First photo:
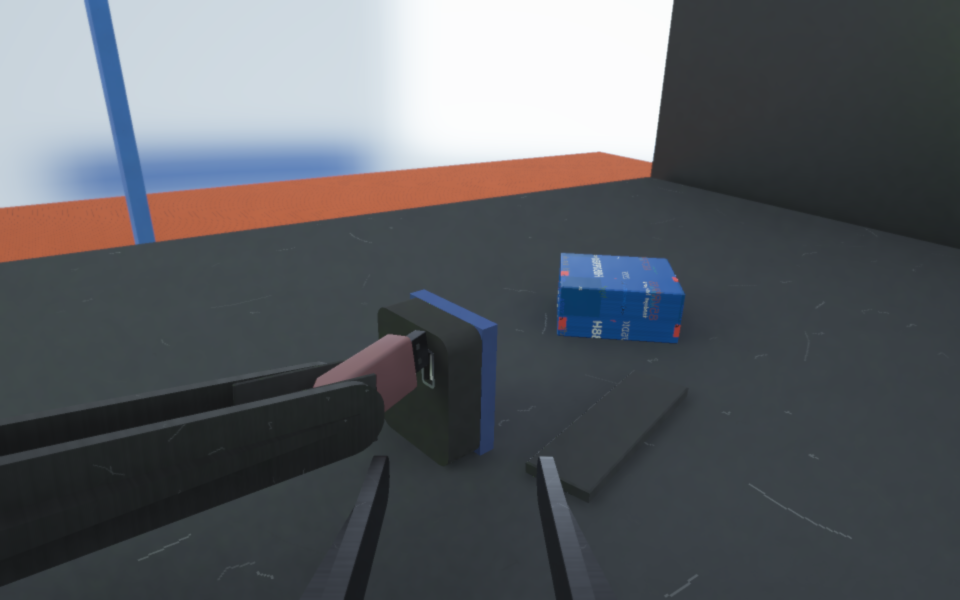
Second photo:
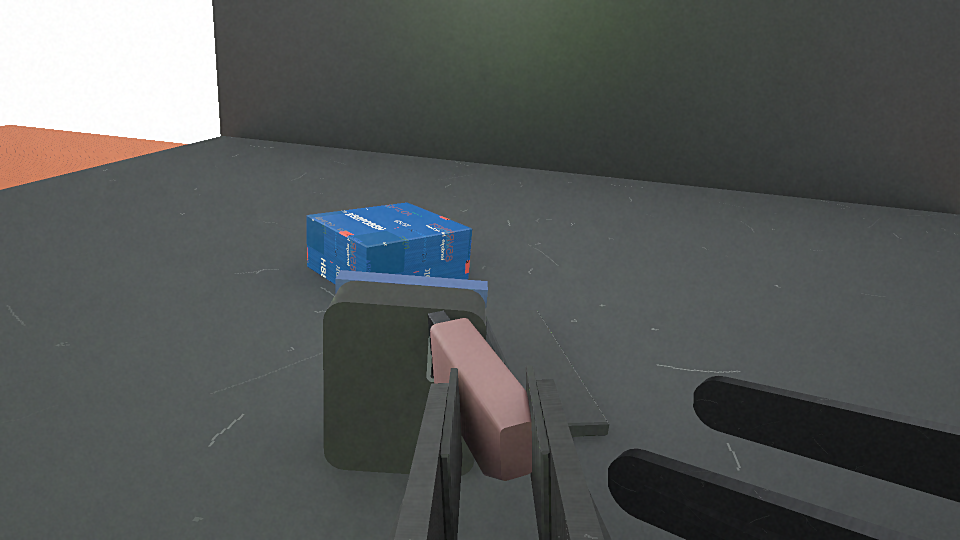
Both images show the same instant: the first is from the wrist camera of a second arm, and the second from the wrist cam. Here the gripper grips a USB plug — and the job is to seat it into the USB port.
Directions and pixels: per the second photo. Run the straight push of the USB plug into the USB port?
No. Tilt the USB plug's tail end 20° left, pivoting on its tip. Twist it 7° clockwise, as seen from its tail end. Shift the USB plug 1.9 mm right and 7.9 mm farther from the camera. Then push it straight in.

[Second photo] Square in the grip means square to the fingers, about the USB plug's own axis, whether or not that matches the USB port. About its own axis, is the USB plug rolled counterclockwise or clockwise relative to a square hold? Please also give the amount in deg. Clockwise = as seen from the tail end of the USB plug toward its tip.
0°
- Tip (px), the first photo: (422, 346)
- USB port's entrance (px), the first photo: (427, 367)
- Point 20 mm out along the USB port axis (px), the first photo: (379, 386)
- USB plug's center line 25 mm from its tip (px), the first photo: (378, 377)
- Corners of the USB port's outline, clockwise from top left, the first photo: (423, 349), (432, 354), (432, 386), (423, 380)
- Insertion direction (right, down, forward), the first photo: [0.74, -0.25, 0.62]
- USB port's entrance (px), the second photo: (441, 358)
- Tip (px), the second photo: (437, 332)
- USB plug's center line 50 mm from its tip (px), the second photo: (513, 447)
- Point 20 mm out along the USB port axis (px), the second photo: (436, 399)
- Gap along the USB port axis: 1.0 mm
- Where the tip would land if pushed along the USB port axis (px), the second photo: (437, 330)
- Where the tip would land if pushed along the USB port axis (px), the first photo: (424, 345)

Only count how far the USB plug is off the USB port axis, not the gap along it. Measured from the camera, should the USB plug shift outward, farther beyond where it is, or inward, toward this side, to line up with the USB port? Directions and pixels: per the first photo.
Outward

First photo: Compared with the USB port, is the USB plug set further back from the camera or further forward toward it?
Further forward
